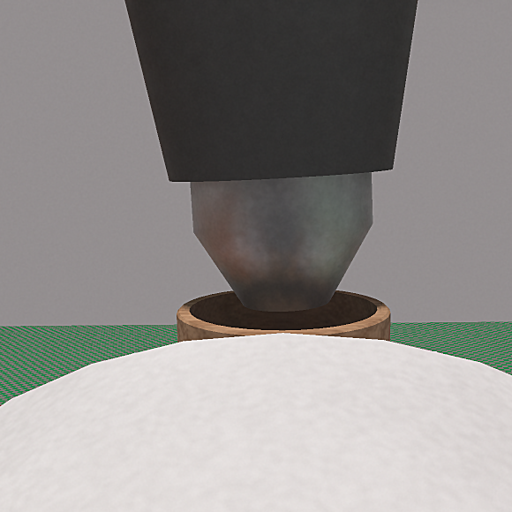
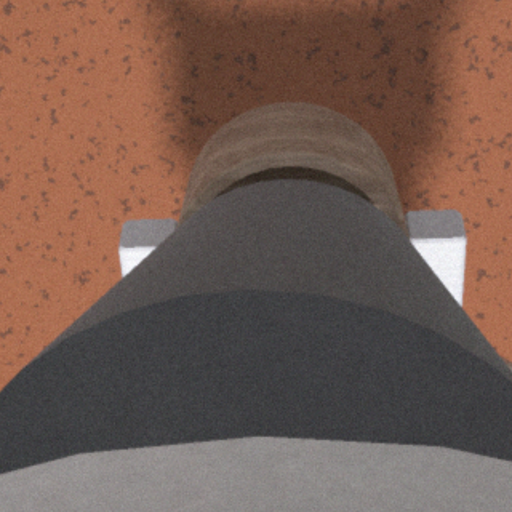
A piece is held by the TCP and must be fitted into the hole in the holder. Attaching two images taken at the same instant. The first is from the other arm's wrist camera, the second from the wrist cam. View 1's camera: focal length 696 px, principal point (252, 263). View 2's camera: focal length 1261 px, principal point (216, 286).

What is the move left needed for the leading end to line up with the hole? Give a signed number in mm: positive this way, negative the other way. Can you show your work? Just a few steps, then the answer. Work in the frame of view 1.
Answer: Leading end at (286, 301), hole at (282, 307)
Gap along the axis ≈ 0.4 mm
Pushed straight in, it lands at (286, 304)
Its miss has a component of 3.5 px right
Scale that way ≈ 5.91 px/mm
Offset = 3.5 / 5.91 = 0.6 mm
=> +0.6

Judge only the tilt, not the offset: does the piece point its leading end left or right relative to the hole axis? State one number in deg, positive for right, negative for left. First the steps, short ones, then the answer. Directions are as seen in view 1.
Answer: Leading end at (286, 301)
30 mm back along its center line: (277, 123)
If it were straight, that would be at (284, 122)
The difference has a component of 6.9 px left
At about 6.09 px/mm, that's 6.9 / 6.09 = 1.1 mm
Its rear end leans asin(1.1 / 30) = 2° that way, so its leading end points right
=> +2

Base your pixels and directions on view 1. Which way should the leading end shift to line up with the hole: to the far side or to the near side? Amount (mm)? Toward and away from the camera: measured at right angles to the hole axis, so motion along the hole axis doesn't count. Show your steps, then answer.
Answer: View 1: leading end at (286, 301), hole at (282, 307)
View 2: leading end at (294, 255), hole at (291, 268)
Let g be the gap along the axis, d the offset away from view 1's camera, and s the offset to the right in view 1
s ≈ 0.6 mm
In view 1 it looks 0.9 mm out along the axis: 0.98 g + 0.22 d = 0.9
In view 2 it looks -1.9 mm out along the axis: 0.36 g - 0.93 d - 0.02 s = -1.9
Solving: g = 0.4 mm, d = 2.2 mm
=> 2.2 mm to the near side
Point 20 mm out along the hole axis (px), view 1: (281, 187)
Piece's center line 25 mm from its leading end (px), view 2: (288, 324)
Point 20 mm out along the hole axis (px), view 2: (291, 323)
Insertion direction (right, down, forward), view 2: [0.05, -0.38, 0.93]
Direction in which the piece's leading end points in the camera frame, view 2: [0.09, -0.38, 0.92]
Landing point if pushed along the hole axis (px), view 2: (294, 254)
